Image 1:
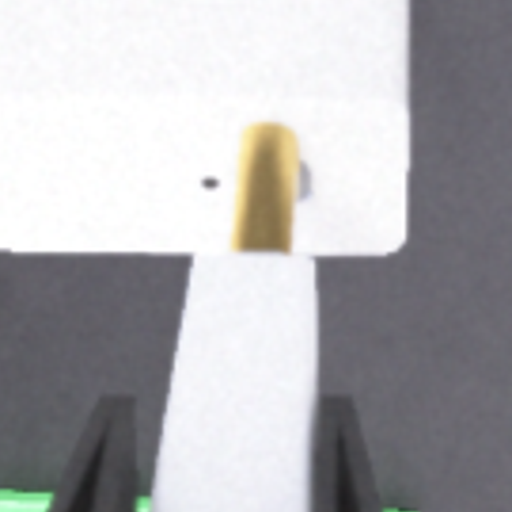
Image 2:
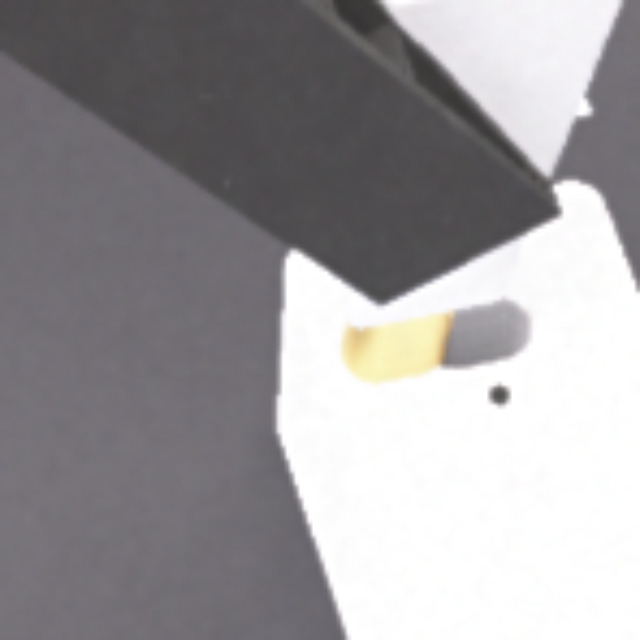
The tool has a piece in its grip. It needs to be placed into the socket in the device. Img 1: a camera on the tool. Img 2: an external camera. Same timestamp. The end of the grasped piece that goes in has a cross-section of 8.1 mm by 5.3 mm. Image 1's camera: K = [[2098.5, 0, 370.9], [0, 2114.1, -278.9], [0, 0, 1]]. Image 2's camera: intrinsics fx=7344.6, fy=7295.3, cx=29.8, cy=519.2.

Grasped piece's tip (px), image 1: (269,143)
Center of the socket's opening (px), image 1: (277,182)
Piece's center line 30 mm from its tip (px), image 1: (239,489)
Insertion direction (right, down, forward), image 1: [0.02, -0.72, 0.69]
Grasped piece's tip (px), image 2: (391,353)
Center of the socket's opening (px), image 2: (476,331)
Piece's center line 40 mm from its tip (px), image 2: (450,59)
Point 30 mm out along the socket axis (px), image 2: (497,109)
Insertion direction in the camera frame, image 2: [0.00, 0.51, 0.86]
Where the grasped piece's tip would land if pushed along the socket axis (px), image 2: (391,356)
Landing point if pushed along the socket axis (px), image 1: (269,139)
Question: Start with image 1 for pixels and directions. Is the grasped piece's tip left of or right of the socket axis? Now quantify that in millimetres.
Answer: Left, 0.9 mm
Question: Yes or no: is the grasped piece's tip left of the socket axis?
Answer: Yes
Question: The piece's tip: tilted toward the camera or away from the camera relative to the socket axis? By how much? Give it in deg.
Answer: Toward, 3°
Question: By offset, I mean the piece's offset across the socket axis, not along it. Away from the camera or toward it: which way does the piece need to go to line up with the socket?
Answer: away
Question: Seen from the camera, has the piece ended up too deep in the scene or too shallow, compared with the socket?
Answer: Too shallow
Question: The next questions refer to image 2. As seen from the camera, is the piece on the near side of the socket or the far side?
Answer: near
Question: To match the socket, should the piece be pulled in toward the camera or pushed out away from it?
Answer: Pushed out
